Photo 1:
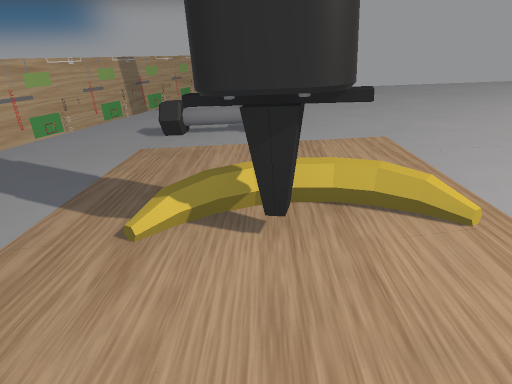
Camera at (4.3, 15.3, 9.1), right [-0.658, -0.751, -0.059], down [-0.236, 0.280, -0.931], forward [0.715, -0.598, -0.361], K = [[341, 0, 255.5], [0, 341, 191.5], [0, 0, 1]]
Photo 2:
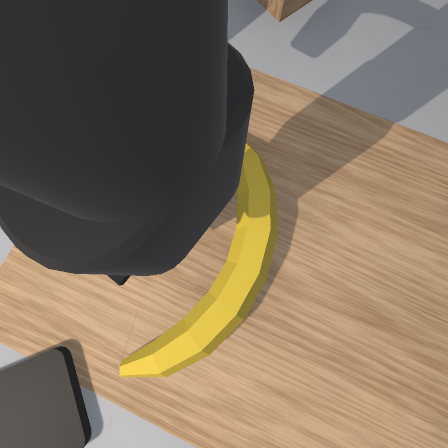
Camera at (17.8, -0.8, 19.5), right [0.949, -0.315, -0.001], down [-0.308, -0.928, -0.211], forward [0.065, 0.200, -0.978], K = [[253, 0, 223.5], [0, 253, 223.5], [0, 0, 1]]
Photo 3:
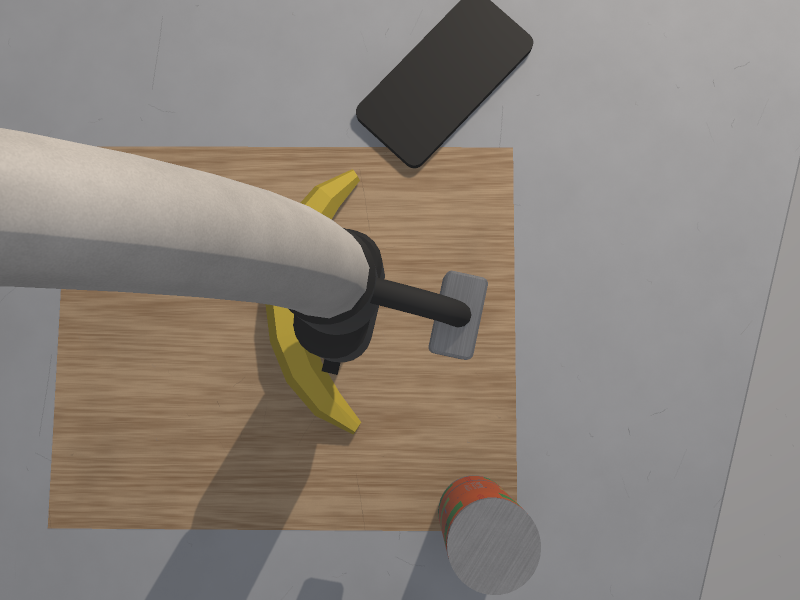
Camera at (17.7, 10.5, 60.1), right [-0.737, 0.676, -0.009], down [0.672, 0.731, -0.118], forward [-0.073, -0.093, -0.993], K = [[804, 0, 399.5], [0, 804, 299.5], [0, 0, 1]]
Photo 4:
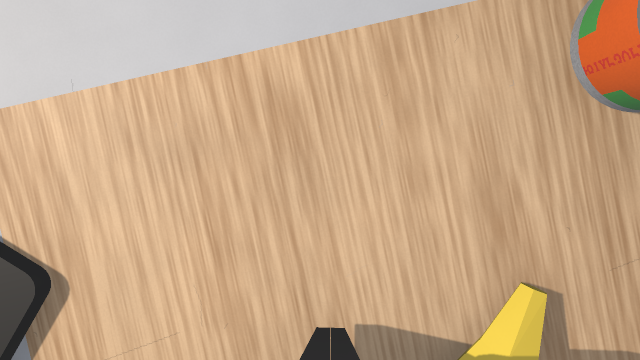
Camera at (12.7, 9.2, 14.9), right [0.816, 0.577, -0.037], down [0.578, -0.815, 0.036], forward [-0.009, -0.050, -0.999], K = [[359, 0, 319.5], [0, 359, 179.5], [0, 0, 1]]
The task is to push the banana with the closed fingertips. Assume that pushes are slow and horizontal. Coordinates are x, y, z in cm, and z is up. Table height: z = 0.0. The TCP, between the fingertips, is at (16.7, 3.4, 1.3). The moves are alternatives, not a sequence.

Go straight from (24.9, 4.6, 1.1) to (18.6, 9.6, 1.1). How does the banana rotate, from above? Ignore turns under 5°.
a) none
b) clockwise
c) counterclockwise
c

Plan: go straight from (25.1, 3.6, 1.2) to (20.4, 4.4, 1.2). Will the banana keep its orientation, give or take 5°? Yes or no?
No
